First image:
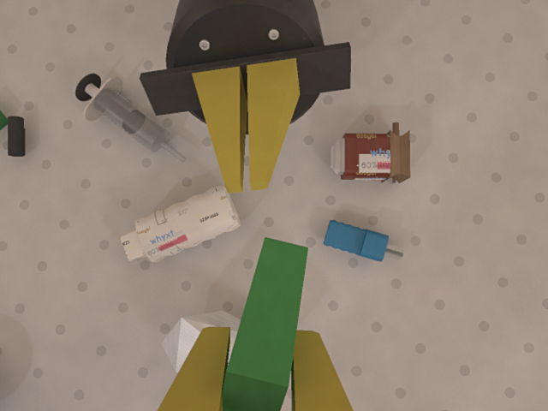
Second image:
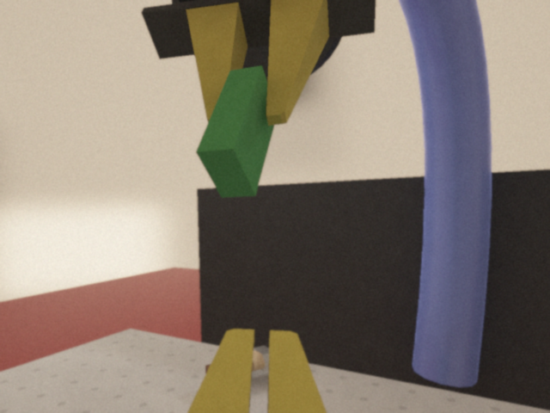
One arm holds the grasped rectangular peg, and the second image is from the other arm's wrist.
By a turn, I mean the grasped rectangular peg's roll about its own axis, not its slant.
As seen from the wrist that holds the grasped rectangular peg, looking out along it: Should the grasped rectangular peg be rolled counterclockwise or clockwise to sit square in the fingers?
Counterclockwise

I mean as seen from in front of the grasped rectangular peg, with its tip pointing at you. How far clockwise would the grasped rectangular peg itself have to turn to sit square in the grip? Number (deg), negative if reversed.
7

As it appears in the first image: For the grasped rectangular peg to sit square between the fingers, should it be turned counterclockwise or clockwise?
Counterclockwise

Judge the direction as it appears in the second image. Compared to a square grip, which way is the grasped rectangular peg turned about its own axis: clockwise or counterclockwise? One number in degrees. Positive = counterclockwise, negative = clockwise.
7
